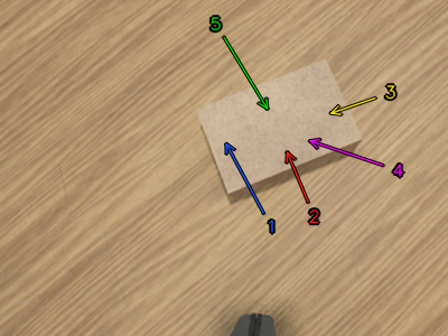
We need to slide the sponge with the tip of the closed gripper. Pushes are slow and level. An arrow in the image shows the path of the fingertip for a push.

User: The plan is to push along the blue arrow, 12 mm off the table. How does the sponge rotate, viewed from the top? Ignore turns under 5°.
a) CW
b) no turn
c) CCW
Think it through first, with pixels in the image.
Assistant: The push goes from [263, 213] to [226, 143].
In the image, it goes mostly up.
The center of mass is at [279, 129].
The push's line passes left of the center of mass.
Pushing up, left of the center of mass, turns it clockwise.
Answer: a
